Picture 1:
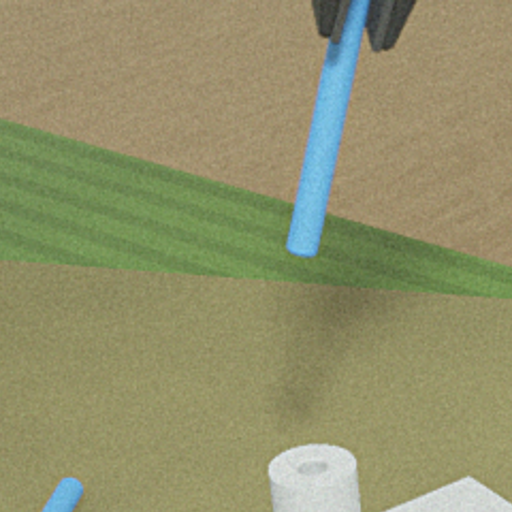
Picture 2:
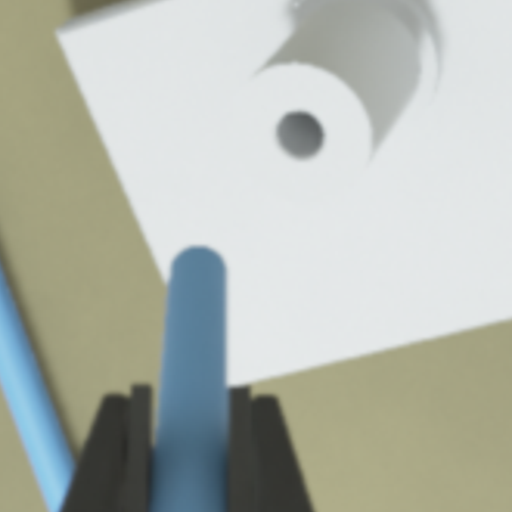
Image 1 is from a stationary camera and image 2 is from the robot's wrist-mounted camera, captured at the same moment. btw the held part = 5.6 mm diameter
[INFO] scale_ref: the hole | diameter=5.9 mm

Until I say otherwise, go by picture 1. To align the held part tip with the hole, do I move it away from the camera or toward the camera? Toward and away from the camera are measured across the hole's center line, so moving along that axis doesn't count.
toward

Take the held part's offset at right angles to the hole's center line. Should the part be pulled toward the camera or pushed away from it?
pulled

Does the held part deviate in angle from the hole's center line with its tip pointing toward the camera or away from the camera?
toward

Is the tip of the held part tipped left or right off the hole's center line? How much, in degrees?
left, 17 degrees

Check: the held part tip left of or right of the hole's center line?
right

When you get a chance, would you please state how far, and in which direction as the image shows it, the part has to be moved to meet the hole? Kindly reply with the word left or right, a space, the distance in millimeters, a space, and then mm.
left 2.3 mm
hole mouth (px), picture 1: [312, 466]
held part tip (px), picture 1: [301, 253]
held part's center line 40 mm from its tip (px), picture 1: [346, 32]
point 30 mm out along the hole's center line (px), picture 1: [296, 326]
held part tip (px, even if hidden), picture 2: [198, 270]
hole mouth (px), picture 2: [299, 134]
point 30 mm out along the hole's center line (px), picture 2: [216, 239]
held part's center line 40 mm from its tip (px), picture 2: [191, 446]
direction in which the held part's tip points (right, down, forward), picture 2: [-0.02, -0.29, 0.96]
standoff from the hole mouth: 43.1 mm
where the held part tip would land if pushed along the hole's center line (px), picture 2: [321, 113]
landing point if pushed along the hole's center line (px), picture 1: [323, 457]

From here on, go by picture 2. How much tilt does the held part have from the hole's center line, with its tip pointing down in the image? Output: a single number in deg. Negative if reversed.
6
